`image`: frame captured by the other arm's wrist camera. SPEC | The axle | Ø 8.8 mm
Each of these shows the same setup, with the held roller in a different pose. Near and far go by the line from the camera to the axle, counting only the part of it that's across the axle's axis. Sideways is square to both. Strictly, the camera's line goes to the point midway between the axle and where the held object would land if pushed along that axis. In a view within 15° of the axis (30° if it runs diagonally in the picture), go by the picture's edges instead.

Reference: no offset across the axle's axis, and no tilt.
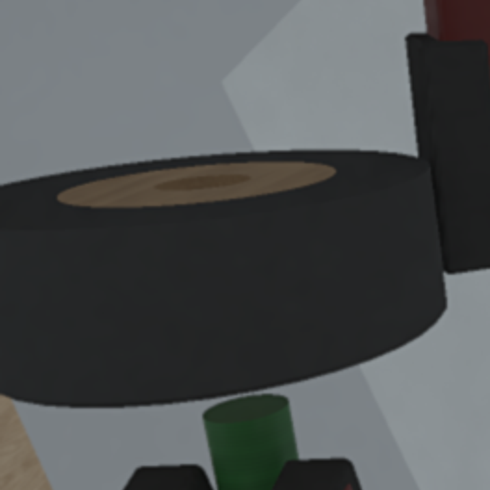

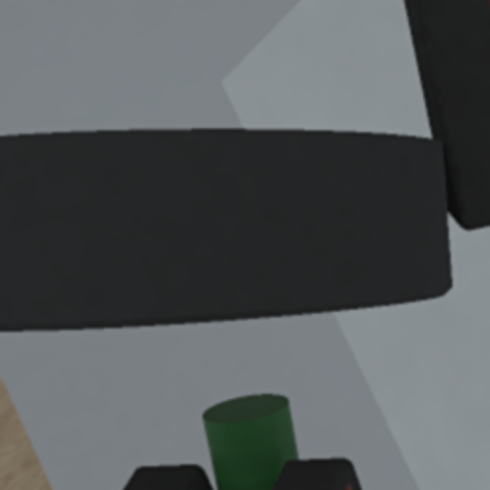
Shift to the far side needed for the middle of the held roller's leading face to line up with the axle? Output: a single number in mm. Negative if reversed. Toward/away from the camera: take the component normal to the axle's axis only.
4

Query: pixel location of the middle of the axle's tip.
(246, 407)

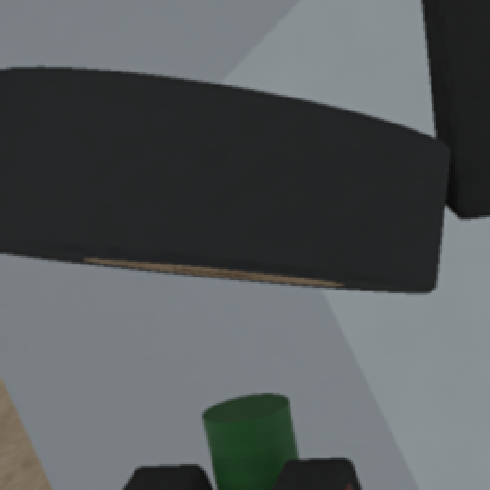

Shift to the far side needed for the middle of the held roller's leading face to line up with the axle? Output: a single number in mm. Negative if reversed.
-3

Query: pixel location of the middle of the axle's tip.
(246, 407)

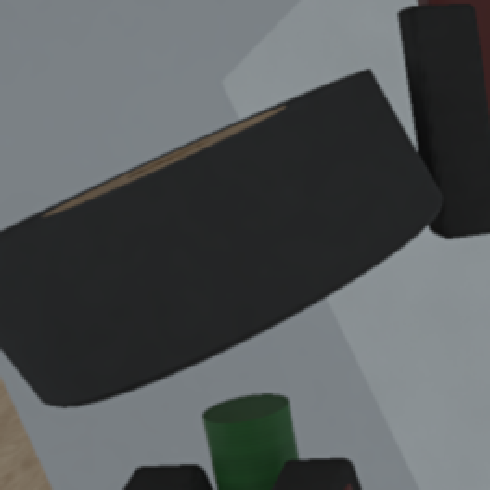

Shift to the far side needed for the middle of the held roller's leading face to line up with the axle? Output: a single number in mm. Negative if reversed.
-2

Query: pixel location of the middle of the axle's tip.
(246, 407)

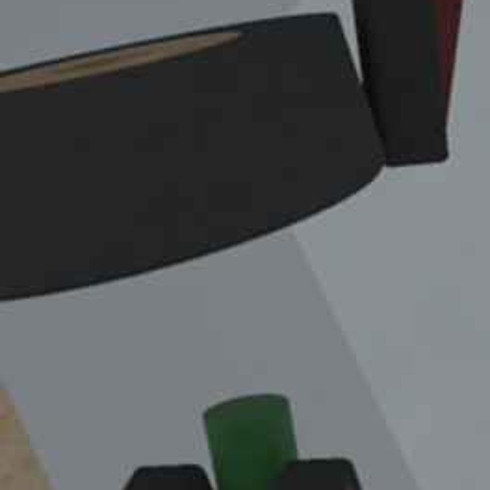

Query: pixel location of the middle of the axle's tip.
(246, 407)
